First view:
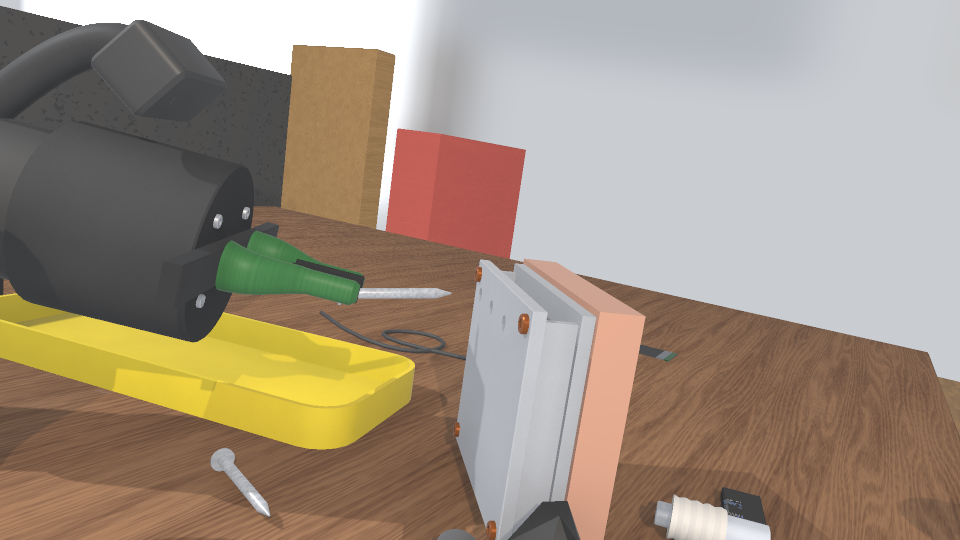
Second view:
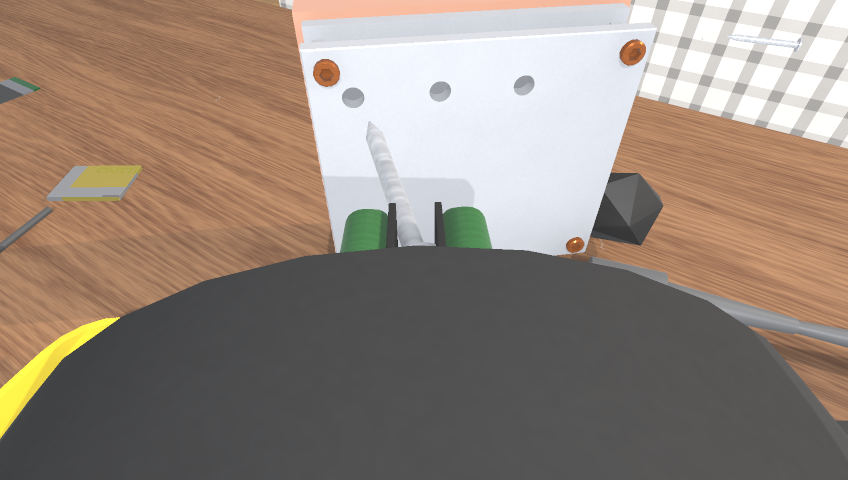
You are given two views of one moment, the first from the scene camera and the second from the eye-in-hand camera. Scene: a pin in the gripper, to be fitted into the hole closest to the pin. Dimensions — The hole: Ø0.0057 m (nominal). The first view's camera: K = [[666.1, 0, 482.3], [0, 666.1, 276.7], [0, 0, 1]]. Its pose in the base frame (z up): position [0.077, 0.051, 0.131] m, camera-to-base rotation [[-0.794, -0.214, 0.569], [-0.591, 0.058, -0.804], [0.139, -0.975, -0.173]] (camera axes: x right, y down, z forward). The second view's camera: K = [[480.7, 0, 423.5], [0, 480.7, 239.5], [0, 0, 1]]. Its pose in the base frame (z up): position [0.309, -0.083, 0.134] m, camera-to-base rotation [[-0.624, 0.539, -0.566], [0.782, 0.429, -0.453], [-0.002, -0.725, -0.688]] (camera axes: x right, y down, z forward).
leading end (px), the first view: (451, 293)
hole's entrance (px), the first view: (480, 294)
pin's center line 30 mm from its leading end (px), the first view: (376, 293)
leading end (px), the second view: (369, 122)
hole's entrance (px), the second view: (353, 98)
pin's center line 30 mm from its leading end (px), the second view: (399, 207)
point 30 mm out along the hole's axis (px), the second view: (359, 165)
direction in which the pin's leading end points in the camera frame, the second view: [-0.27, -0.71, 0.65]
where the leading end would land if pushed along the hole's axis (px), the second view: (366, 97)
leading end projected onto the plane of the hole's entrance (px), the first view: (481, 296)
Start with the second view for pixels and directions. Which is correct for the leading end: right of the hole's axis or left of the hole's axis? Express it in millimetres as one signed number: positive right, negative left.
3
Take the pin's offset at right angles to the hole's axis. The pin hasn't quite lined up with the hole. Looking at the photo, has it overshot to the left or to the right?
It has overshot to the right.
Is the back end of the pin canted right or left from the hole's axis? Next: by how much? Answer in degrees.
right, 7°
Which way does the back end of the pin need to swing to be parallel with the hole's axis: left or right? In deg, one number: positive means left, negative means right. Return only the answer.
7
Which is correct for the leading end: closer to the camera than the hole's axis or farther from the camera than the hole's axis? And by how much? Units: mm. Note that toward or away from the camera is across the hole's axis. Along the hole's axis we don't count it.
0 mm
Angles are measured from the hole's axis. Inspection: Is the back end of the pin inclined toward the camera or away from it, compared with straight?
The back end is inclined 4° away from the camera.
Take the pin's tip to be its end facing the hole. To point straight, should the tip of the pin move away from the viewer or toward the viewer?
away
